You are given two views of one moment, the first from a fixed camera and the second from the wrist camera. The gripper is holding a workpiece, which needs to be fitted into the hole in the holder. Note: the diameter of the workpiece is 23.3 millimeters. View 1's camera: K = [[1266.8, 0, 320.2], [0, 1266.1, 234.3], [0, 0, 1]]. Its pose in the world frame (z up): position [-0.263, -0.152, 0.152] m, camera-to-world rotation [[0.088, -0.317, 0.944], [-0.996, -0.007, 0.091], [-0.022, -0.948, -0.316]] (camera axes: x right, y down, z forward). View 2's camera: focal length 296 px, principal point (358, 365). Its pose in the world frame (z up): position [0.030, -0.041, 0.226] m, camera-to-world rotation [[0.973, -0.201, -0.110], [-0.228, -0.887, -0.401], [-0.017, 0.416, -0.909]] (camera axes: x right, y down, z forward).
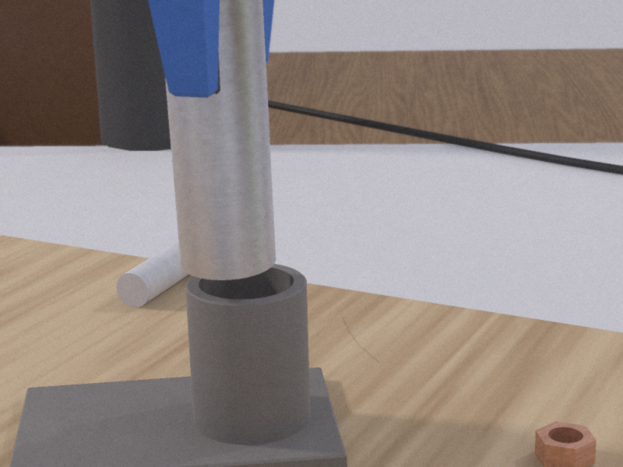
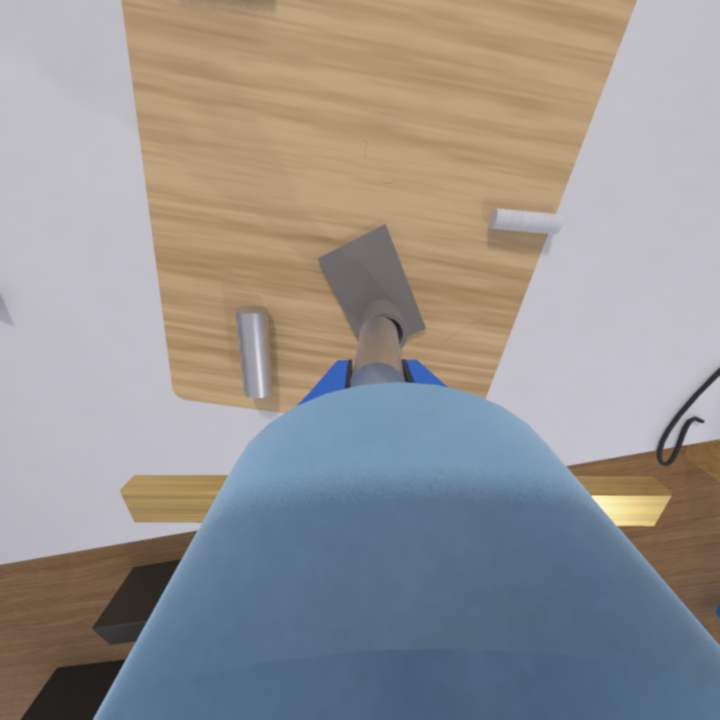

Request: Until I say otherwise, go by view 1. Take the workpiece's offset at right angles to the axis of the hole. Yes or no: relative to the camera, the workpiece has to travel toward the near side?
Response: No

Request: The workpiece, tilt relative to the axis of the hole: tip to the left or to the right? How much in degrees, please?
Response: 1° right

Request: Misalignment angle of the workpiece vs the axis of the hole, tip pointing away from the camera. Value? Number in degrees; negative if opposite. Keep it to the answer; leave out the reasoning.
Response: 3

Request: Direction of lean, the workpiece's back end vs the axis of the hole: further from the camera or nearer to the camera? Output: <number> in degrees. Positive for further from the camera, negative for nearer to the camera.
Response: -3

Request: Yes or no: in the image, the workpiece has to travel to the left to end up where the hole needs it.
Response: No

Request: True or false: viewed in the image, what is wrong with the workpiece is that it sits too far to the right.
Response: False
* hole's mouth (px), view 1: (246, 282)
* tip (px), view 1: (228, 261)
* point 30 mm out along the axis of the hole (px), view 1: (241, 165)
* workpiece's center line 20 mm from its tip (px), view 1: (223, 183)
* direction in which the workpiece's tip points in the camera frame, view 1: [0.03, 0.93, 0.36]
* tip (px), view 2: (378, 334)
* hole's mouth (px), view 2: (384, 335)
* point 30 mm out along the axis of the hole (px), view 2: (388, 352)
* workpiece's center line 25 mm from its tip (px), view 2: (378, 349)
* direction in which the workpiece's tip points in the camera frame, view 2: [0.07, -0.42, 0.91]
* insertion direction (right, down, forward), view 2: [0.02, -0.42, 0.91]
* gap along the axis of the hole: 6.8 mm
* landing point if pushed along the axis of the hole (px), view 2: (378, 331)
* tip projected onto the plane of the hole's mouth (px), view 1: (229, 287)

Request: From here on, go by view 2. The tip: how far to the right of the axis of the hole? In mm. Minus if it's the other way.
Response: -3.8
